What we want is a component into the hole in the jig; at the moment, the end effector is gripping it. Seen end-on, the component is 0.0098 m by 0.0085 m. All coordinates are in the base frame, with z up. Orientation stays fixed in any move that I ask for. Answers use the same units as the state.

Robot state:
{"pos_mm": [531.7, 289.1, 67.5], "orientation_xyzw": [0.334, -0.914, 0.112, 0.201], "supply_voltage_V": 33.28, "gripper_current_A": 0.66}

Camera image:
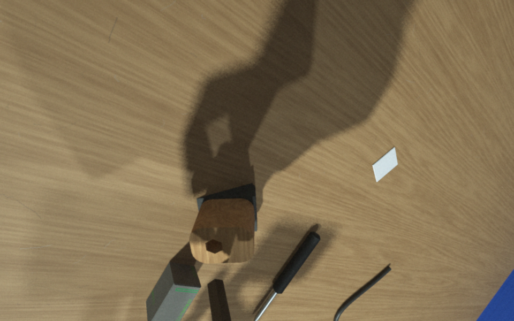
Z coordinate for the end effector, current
67.5
